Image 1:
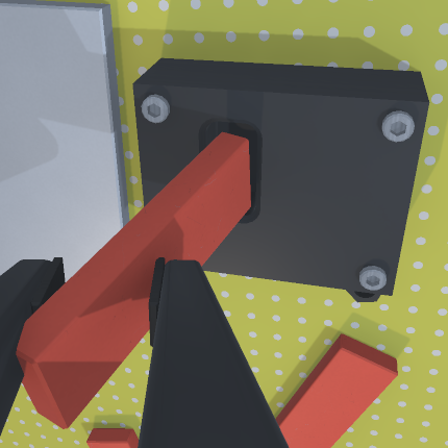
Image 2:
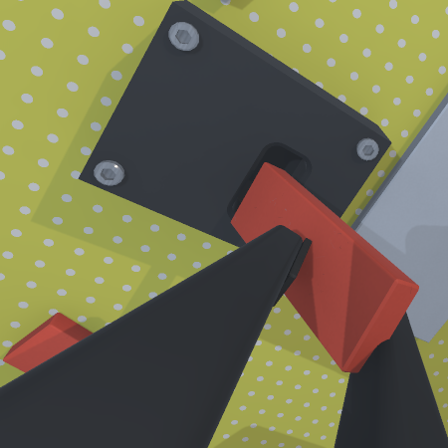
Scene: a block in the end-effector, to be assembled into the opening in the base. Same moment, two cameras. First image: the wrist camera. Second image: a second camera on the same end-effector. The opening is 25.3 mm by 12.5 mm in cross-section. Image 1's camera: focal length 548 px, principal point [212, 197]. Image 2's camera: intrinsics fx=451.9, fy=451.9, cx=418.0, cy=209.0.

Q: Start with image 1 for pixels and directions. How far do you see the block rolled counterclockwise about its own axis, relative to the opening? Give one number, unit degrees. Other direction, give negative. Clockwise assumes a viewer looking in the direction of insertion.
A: -1
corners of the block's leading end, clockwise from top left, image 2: [264, 163], [282, 171], [250, 227], [231, 221]
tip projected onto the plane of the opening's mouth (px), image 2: [257, 192]
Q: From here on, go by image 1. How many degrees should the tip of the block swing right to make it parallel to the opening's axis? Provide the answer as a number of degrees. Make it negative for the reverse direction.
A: -14
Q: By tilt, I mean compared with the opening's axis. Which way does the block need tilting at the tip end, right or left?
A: Left
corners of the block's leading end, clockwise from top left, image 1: [224, 132], [247, 139], [250, 204], [228, 197]
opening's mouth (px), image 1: [230, 173]
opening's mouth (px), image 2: [269, 189]
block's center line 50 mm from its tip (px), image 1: [98, 321]
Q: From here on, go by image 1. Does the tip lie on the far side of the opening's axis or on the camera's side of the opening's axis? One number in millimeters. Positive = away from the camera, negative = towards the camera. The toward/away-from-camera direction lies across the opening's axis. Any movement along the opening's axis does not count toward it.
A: -3.2
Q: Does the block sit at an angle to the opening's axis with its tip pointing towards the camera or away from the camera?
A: towards
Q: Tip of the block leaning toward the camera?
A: Yes
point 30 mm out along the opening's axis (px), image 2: [269, 237]
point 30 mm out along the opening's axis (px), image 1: [198, 243]
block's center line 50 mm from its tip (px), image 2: [342, 286]
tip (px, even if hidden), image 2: [257, 196]
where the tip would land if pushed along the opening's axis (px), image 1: [239, 164]
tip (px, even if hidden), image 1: [237, 169]
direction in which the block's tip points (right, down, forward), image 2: [-0.60, -0.40, 0.69]
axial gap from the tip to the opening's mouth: 2.7 mm
